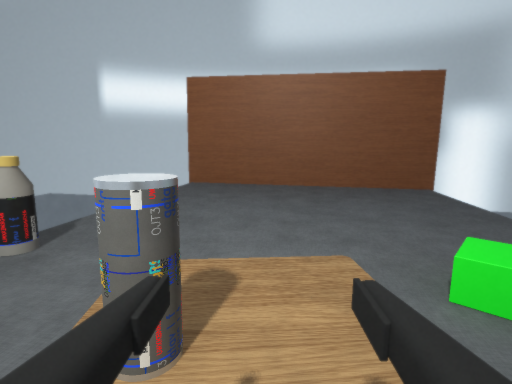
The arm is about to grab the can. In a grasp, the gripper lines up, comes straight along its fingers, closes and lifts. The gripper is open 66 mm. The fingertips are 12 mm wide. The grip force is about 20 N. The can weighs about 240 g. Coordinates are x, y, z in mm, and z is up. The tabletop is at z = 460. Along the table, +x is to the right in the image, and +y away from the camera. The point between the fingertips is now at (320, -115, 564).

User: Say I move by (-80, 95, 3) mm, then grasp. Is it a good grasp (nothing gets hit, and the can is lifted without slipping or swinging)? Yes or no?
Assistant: Yes

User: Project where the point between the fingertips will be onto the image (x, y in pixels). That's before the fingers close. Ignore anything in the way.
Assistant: (140, 216)

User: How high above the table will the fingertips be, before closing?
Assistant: 108 mm
